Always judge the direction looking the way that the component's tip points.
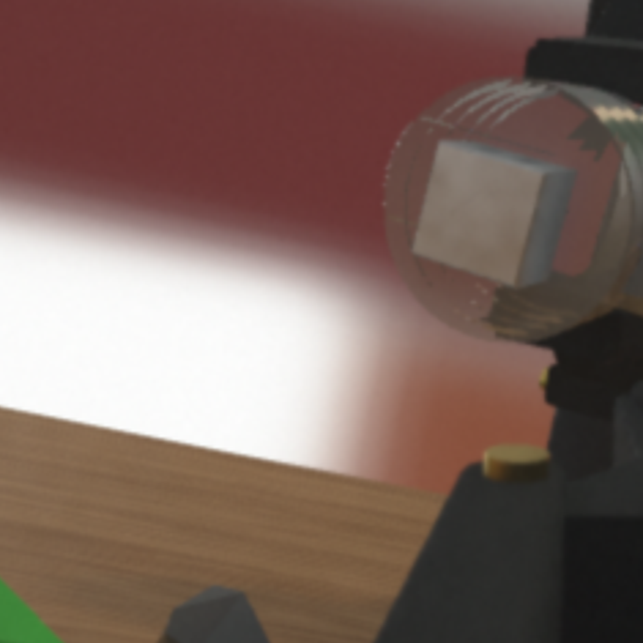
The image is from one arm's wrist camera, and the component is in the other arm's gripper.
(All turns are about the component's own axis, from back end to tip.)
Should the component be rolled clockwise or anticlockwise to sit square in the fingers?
Clockwise
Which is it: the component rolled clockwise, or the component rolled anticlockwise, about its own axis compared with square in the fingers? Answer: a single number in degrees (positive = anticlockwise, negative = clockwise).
7
